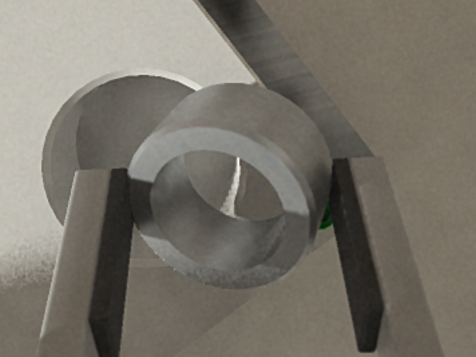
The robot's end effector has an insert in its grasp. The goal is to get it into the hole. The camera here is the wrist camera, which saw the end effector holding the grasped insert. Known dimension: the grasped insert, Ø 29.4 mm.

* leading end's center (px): (243, 167)
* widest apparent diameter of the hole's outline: 192 px
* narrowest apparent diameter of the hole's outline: 183 px
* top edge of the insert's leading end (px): (235, 82)
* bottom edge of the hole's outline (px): (147, 261)
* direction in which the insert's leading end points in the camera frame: [0.29, -0.48, 0.83]
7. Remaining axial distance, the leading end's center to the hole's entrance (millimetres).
Hard to tell when looking along the axis: roughly 0 to 10 mm. A look from the side would settle it.
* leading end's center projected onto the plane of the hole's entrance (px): (242, 156)
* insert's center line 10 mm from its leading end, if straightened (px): (245, 182)
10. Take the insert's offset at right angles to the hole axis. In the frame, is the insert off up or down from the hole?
up
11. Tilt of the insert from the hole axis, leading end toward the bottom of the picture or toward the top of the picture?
up
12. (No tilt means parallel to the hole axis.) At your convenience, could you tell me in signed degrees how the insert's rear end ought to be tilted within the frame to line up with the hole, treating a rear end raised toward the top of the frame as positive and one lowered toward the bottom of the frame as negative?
+16°
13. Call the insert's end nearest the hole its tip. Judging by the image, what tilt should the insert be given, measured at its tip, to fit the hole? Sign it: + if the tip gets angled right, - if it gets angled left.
-18°
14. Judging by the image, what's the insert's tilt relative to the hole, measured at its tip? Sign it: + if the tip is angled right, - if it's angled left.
18°
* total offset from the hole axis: 17.3 mm
